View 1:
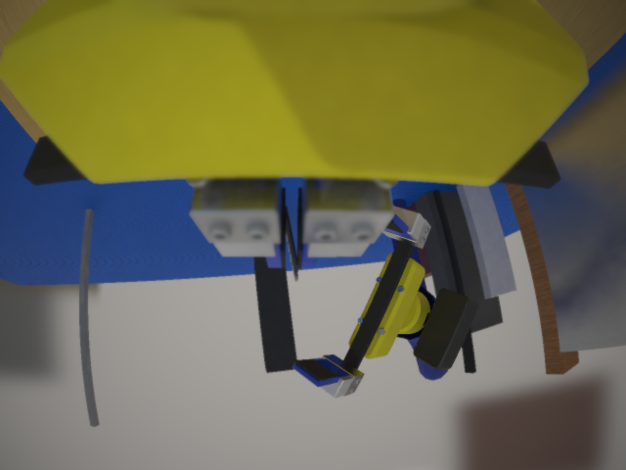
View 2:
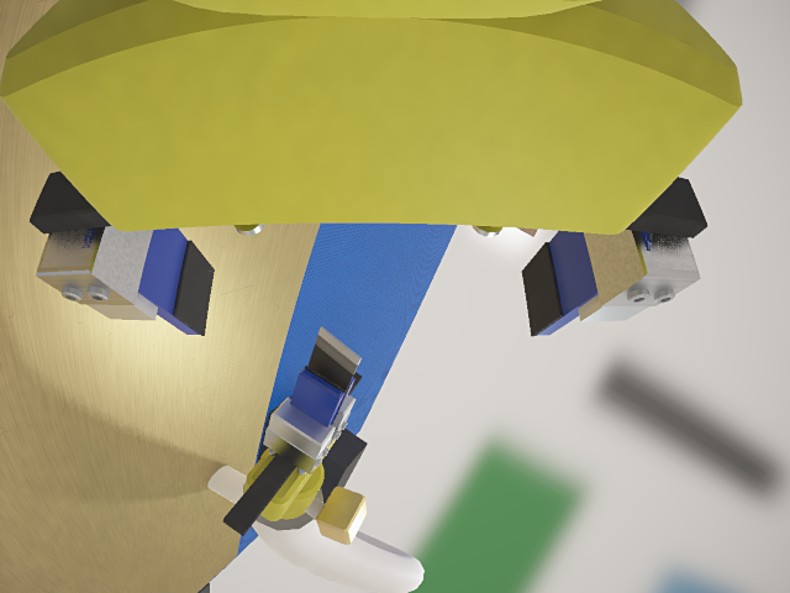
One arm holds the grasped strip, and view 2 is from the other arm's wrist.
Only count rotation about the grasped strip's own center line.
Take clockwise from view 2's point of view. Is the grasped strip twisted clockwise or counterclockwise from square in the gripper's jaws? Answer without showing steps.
Clockwise

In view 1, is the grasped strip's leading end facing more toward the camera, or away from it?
Away

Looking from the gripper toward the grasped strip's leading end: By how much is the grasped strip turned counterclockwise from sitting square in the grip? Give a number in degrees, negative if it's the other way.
11

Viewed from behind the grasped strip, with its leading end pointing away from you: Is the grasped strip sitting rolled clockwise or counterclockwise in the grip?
Counterclockwise
